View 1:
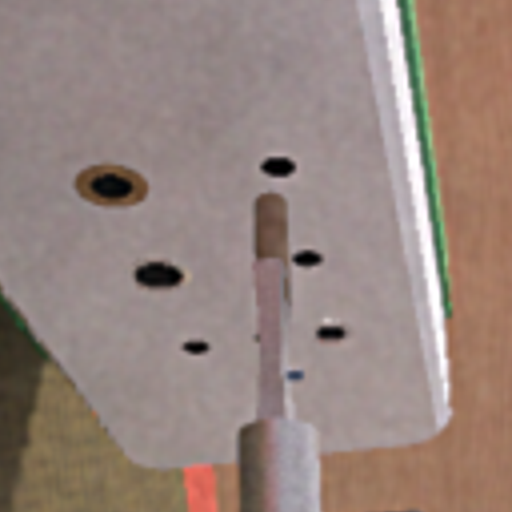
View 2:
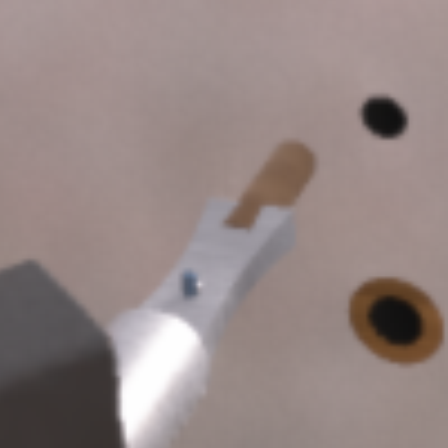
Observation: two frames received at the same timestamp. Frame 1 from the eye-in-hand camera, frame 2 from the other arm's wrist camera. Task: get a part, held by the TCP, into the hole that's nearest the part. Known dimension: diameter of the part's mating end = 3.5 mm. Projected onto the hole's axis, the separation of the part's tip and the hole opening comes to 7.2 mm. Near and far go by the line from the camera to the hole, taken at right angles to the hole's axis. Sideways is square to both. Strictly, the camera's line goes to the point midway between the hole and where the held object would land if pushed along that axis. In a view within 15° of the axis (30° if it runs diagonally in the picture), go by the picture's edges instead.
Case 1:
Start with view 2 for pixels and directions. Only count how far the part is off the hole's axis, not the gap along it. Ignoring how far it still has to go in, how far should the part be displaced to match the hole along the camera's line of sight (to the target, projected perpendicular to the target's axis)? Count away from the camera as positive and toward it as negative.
-3 mm
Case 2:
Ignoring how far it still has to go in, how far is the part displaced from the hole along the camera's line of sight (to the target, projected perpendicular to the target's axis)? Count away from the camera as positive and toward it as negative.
+3 mm
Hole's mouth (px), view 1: (278,167)
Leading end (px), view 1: (270,201)
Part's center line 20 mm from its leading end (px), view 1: (275,377)
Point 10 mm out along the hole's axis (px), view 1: (281,248)
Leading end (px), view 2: (295,159)
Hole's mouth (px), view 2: (384,117)
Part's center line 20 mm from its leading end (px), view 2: (191,308)
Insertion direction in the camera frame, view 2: [0.28, -0.40, 0.87]
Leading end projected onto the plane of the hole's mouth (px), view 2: (330,112)
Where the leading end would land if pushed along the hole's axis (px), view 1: (268,142)
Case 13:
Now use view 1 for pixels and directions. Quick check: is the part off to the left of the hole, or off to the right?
It's off to the left.
